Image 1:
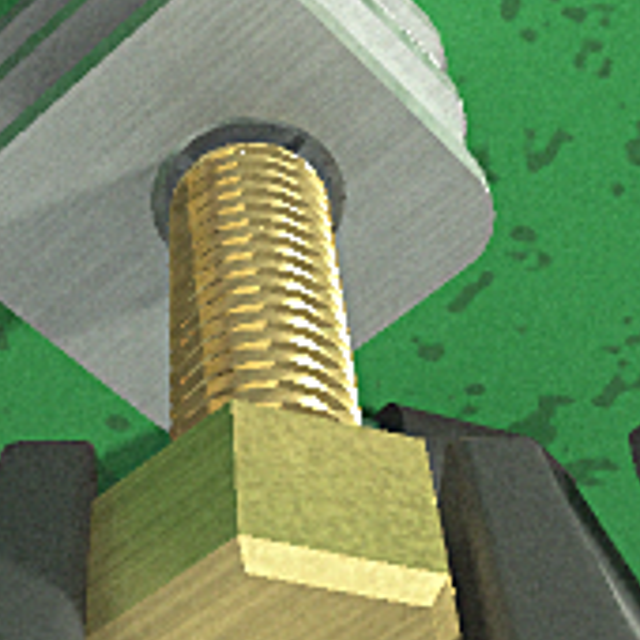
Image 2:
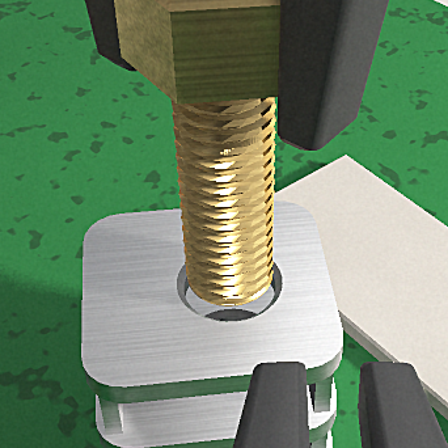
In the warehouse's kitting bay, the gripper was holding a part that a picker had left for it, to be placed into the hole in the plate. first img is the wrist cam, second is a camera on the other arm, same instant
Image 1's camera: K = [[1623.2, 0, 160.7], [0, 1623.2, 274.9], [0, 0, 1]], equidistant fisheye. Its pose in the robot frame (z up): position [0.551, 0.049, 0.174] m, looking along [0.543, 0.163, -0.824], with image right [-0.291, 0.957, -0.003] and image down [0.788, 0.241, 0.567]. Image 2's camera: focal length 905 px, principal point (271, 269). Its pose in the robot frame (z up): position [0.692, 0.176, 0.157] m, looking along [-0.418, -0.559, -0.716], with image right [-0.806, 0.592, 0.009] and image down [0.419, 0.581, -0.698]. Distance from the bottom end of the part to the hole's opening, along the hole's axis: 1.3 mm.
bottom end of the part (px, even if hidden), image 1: (249, 208)
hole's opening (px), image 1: (248, 201)
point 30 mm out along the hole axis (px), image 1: (263, 391)
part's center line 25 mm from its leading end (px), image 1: (261, 363)
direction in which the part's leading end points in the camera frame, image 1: [0.00, -0.57, 0.82]
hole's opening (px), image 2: (229, 281)
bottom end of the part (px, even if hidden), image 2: (229, 276)
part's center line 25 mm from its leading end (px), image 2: (226, 169)
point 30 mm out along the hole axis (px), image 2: (225, 151)
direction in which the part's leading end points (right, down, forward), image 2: [-0.01, 0.70, 0.72]
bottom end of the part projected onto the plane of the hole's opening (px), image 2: (230, 281)
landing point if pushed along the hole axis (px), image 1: (248, 200)
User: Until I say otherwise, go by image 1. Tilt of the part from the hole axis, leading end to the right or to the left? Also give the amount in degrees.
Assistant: 0 deg
